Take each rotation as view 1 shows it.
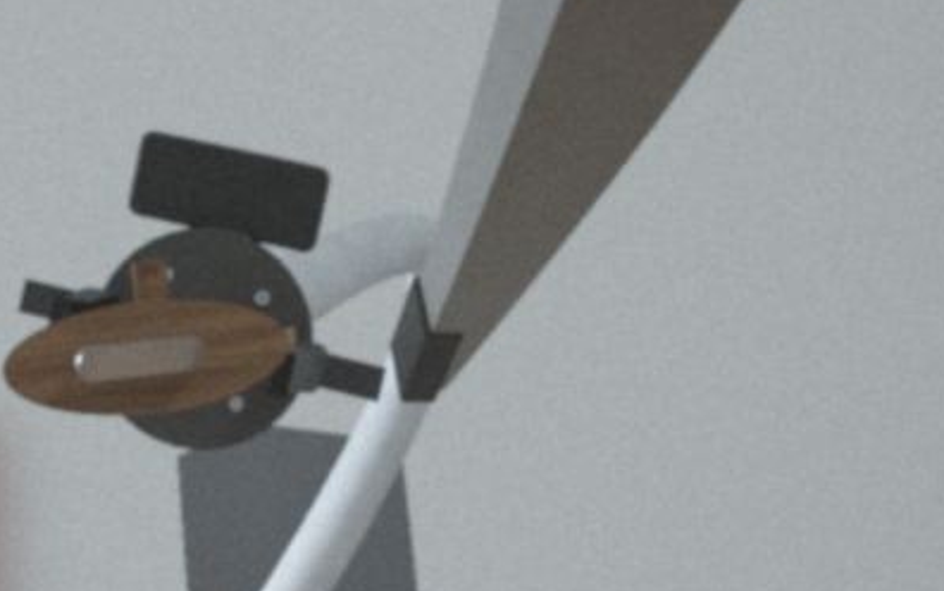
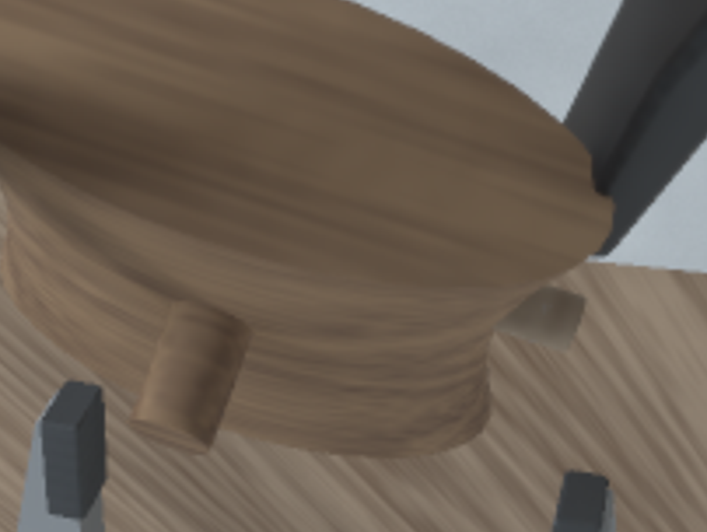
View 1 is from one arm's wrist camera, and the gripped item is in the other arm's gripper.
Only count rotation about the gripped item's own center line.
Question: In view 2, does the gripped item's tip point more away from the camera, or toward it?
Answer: Away
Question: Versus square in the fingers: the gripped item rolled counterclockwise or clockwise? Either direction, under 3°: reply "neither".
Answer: Counterclockwise
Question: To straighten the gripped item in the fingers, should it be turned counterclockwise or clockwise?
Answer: Clockwise
